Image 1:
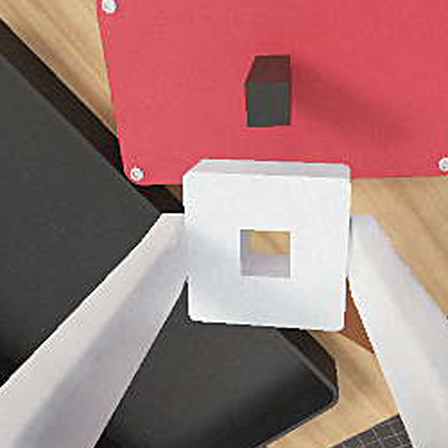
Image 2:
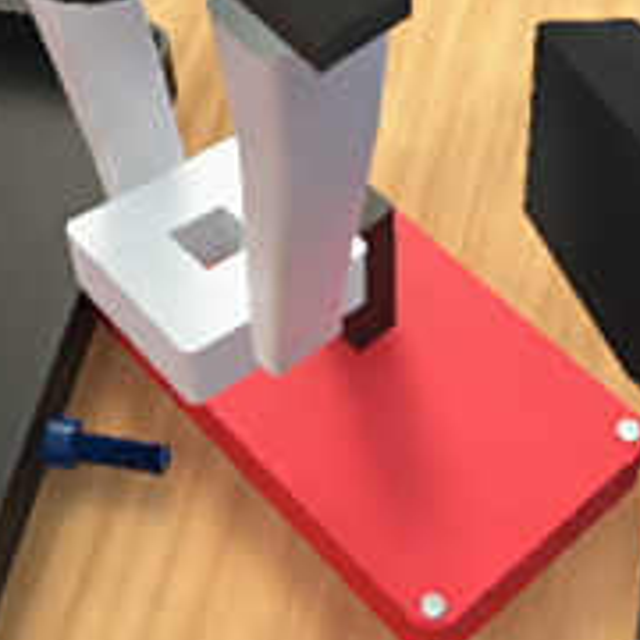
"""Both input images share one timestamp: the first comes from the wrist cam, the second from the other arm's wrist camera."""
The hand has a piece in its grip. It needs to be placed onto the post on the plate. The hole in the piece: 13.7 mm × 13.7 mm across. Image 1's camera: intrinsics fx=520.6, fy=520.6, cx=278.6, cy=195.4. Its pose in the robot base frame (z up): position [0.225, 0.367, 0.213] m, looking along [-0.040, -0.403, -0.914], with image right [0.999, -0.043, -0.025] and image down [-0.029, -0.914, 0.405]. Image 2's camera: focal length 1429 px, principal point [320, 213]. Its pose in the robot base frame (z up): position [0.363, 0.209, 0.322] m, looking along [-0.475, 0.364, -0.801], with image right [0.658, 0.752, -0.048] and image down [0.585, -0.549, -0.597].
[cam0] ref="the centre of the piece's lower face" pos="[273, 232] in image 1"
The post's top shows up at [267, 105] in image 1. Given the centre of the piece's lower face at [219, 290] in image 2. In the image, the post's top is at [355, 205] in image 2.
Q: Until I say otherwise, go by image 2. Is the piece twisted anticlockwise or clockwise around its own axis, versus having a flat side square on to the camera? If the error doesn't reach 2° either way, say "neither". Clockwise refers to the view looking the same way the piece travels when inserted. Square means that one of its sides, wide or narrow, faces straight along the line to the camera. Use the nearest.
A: anticlockwise
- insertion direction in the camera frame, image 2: [0.05, 0.60, 0.80]
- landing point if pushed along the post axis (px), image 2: [222, 302]
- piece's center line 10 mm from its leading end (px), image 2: [216, 257]
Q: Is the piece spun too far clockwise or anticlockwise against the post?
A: clockwise
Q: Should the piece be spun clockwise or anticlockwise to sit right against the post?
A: anticlockwise
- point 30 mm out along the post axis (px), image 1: [262, 137]
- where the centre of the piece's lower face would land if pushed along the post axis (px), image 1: [273, 225]
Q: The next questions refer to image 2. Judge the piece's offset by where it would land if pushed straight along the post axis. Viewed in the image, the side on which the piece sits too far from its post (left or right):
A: Left
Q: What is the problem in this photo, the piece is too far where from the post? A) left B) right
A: A
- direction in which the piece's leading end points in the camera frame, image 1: [0.12, -0.29, 0.95]
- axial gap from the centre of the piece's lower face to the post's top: 4.8 mm
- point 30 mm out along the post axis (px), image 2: [351, 117]
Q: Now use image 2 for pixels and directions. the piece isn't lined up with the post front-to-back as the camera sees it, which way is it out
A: forward, toward the camera
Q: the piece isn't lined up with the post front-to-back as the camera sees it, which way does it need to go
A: back, away from the camera
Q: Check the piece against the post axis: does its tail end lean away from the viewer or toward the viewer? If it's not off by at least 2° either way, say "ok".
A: away
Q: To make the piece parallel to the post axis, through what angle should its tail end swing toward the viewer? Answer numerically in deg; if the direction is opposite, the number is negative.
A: +8.4
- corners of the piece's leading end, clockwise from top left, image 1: [198, 158], [350, 164], [343, 303], [203, 294]
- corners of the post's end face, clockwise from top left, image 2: [315, 204], [357, 174], [395, 206], [353, 238]
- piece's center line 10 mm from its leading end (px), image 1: [268, 245]
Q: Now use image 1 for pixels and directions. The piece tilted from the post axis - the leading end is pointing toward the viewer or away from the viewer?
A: away
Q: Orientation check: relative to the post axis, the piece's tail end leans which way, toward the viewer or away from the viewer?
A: toward
